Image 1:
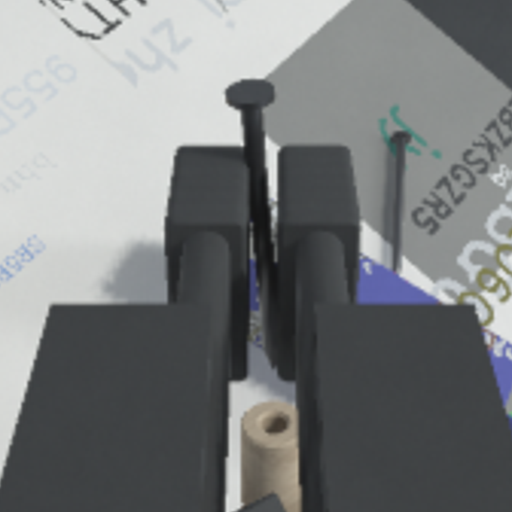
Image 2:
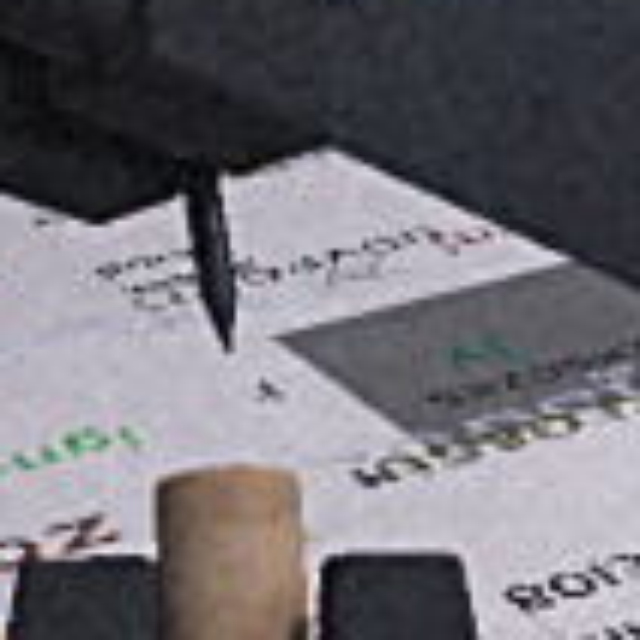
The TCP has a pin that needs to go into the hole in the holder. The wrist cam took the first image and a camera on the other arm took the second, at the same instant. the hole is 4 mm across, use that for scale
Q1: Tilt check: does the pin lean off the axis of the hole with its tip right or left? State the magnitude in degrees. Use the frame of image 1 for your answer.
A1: Right, 4°
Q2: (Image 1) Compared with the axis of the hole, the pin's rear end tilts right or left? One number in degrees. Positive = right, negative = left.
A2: -4
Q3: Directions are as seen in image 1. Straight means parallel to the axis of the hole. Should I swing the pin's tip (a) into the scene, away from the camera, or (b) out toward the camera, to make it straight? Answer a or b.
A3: b
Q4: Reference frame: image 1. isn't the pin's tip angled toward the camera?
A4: no
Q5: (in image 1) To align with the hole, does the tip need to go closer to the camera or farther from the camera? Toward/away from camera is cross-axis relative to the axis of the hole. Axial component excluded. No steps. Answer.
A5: Closer
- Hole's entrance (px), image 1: (273, 422)
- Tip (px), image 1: (274, 370)
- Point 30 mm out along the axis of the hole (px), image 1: (275, 255)
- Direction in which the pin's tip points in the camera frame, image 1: [0.07, 0.81, 0.59]
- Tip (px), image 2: (228, 352)
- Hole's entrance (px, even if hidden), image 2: (225, 480)
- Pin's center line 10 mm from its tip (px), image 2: (204, 212)
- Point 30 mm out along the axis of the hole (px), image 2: (198, 55)
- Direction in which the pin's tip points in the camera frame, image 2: [0.16, 0.98, -0.10]
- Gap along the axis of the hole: 9.1 mm
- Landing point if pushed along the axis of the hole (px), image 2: (236, 482)
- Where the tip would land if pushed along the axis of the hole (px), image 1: (273, 416)
